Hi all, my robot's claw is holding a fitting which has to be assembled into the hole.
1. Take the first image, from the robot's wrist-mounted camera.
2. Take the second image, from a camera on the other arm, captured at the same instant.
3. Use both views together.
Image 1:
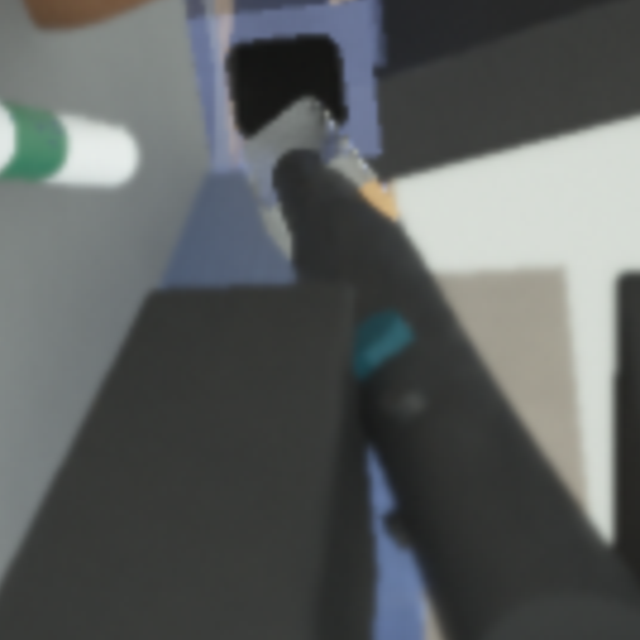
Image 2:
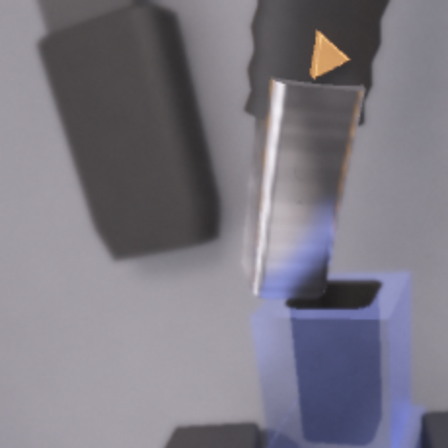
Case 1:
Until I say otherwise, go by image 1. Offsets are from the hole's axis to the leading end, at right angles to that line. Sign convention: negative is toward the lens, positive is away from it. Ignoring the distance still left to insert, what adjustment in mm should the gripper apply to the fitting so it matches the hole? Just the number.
-4.9
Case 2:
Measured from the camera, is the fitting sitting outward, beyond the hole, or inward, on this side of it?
Outward
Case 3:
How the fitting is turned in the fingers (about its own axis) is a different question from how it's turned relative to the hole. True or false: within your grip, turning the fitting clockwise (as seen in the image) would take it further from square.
False
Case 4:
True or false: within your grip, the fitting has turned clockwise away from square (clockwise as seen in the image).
False
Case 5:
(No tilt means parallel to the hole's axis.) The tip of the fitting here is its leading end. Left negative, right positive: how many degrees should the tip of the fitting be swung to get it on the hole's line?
6°
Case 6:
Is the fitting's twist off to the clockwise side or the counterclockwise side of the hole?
counterclockwise
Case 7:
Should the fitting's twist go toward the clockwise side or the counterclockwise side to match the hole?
clockwise
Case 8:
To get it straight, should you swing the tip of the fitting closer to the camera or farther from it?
closer
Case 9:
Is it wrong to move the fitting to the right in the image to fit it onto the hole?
Yes
